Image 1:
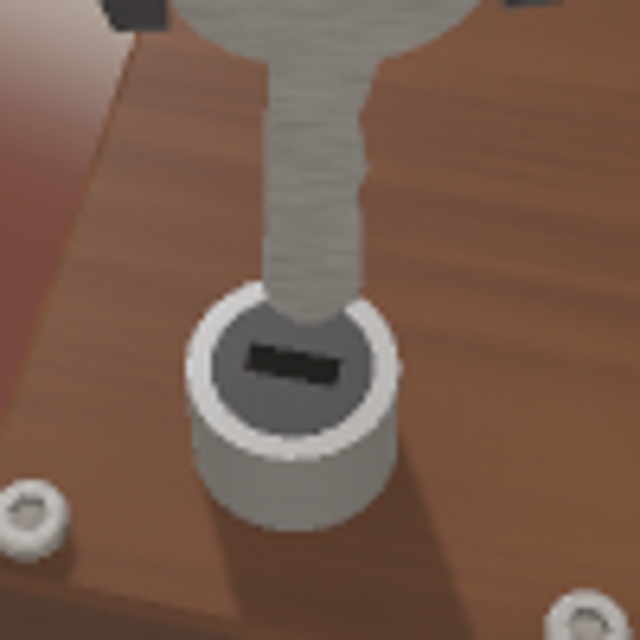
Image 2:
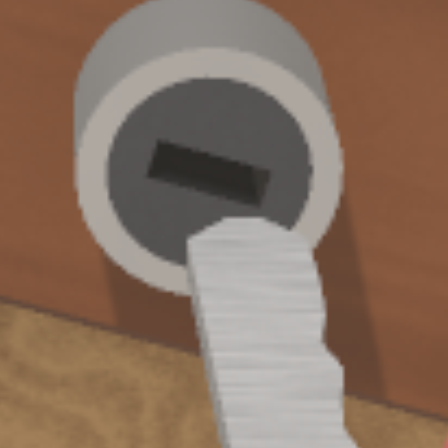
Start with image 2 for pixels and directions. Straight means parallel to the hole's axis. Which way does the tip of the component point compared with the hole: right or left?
Left
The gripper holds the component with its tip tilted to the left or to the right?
The tip is tilted to the left.
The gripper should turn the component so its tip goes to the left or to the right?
So the tip goes to the right.
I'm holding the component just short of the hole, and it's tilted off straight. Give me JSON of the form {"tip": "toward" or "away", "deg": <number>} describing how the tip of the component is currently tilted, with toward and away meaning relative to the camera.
{"tip": "toward", "deg": 2}
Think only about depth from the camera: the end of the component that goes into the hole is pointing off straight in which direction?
Toward the camera
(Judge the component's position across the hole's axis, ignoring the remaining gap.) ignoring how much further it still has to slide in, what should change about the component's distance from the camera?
make it closer
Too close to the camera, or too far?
Too far.
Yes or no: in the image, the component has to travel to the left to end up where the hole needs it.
Yes
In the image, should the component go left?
Yes
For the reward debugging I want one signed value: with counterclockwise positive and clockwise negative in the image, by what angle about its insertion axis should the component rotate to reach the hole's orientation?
-16°
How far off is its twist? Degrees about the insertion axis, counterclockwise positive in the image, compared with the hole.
+16
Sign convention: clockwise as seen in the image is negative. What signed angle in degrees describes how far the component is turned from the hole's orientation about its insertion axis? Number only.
16
